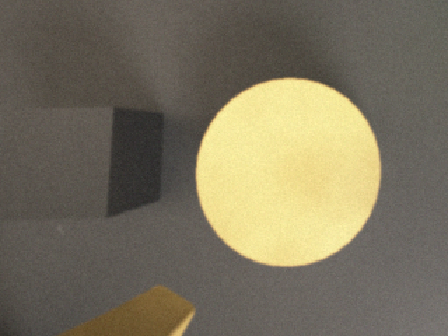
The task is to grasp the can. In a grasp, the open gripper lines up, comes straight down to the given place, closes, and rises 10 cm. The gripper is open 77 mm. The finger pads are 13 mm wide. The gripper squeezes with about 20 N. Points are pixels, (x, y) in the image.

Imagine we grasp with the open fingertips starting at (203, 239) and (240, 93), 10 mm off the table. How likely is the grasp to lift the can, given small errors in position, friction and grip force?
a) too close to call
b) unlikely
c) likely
b
